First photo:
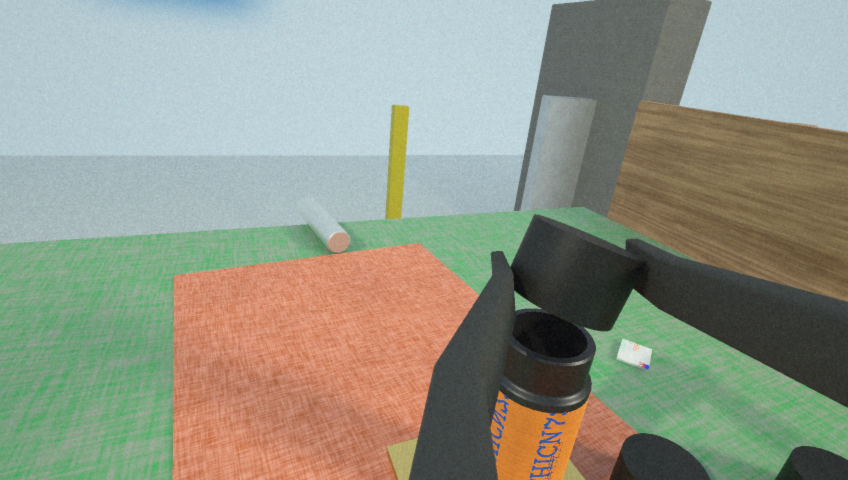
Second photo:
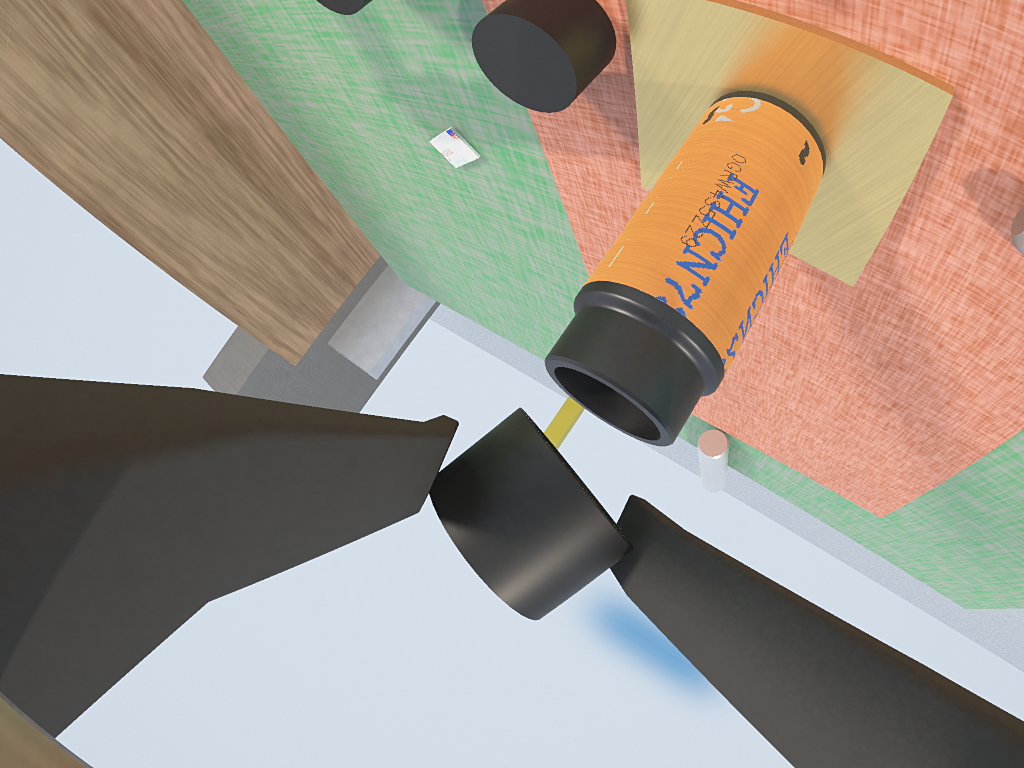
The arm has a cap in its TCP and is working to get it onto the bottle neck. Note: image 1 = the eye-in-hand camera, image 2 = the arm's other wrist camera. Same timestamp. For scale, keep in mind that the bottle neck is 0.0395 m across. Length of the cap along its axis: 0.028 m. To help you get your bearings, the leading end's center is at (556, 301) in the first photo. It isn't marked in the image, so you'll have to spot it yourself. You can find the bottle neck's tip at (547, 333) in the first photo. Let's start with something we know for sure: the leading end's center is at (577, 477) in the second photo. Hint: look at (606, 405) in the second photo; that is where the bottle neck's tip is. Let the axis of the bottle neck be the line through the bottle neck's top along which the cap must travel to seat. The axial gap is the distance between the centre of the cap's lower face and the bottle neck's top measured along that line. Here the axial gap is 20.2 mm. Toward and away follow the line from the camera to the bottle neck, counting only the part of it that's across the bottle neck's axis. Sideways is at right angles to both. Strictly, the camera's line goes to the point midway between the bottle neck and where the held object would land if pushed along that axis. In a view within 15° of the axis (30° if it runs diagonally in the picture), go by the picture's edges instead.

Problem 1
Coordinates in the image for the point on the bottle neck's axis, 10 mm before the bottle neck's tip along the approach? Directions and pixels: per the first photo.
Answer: (552, 313)
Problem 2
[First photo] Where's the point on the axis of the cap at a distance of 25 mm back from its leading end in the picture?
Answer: (585, 242)
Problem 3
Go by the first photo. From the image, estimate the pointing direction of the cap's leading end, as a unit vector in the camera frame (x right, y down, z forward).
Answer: [-0.36, 0.91, 0.22]
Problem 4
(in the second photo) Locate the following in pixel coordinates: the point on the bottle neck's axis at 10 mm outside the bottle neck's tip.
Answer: (585, 437)
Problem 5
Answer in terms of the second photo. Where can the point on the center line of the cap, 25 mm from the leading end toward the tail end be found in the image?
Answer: (495, 541)
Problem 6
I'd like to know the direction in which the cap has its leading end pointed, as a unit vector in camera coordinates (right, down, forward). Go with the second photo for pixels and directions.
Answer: [0.78, -0.63, -0.01]
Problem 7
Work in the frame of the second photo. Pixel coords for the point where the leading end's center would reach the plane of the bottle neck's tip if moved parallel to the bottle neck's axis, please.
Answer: (623, 407)
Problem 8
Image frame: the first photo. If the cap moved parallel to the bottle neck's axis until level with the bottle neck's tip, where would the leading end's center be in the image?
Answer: (546, 343)
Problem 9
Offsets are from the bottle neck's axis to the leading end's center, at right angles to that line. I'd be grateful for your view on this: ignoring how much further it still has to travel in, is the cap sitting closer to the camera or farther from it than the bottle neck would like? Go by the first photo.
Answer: closer
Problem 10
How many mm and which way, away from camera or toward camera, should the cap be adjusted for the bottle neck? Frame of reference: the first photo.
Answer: 7.9 mm away from the camera.
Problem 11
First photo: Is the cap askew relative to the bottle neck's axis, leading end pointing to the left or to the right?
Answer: Left
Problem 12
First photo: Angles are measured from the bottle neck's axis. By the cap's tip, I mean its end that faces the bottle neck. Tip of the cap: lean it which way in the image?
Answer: Right
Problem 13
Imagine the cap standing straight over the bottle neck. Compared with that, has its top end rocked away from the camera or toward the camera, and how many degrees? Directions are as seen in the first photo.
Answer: Away from the camera, 15 degrees.
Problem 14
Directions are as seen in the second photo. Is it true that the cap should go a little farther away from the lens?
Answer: Yes
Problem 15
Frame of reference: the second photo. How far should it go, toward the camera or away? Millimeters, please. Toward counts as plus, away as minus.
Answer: -6.9 mm
